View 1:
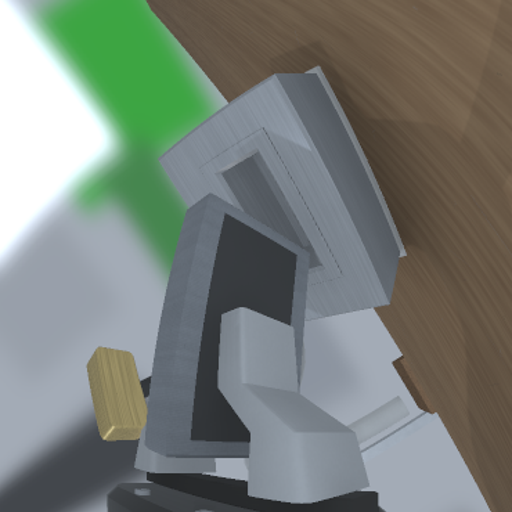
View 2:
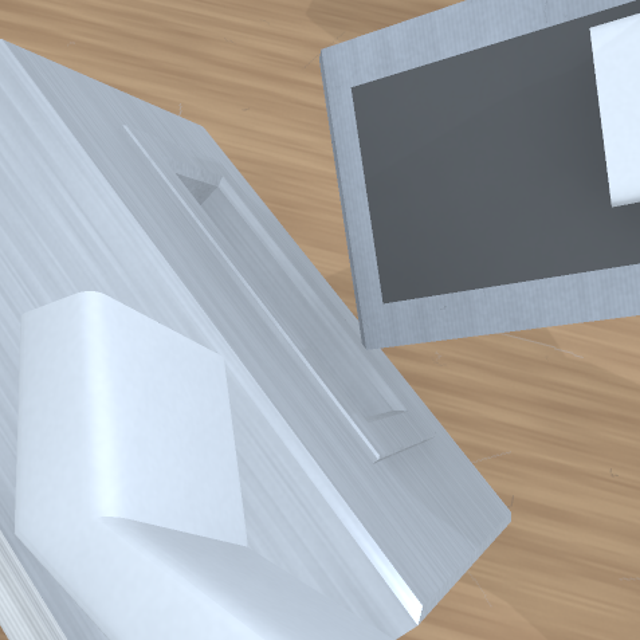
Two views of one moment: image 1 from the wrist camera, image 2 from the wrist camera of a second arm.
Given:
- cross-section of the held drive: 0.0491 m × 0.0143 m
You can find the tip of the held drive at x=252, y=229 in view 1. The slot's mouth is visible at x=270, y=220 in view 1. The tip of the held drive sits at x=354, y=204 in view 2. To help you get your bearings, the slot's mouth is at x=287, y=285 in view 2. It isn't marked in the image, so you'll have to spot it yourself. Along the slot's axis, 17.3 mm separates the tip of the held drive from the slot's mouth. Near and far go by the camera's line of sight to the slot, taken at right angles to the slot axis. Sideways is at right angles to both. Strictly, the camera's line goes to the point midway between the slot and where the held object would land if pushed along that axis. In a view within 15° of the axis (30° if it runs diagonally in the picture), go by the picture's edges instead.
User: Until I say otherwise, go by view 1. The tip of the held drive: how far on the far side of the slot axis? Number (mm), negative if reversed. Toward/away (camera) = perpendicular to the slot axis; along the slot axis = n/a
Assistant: -4
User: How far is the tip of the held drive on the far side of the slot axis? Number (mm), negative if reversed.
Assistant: -4
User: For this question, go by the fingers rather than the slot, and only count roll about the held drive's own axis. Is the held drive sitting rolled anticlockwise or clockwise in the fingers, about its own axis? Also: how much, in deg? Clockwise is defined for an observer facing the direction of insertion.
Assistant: Anticlockwise, 1.9°
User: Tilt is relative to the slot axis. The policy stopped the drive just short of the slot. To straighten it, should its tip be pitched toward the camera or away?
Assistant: Its tip should be pitched away from the camera.
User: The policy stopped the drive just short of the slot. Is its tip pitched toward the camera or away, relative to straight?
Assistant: Its tip is pitched toward the camera.
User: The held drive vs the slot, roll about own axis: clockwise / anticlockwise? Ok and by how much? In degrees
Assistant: Anticlockwise, 5.0°
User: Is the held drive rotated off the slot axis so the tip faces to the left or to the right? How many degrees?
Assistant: Left, 29.3°
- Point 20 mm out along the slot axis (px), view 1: x=248, y=243
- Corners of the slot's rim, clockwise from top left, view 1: x=219, y=174, x=255, y=153, x=320, y=267, x=282, y=278
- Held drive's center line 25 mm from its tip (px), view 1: x=242, y=292
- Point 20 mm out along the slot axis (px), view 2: x=373, y=204
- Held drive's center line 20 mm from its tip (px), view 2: x=472, y=177
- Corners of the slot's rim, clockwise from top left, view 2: x=171, y=163, x=223, y=180, x=400, y=404, x=365, y=413
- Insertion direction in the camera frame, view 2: [-0.67, 0.61, 0.43]
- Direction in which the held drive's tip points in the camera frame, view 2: [-0.83, 0.09, 0.55]
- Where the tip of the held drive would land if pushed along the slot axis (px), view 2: x=282, y=271
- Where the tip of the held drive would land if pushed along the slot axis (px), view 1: x=271, y=211
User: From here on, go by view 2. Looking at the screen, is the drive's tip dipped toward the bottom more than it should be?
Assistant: No
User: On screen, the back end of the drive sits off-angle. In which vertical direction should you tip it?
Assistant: Up
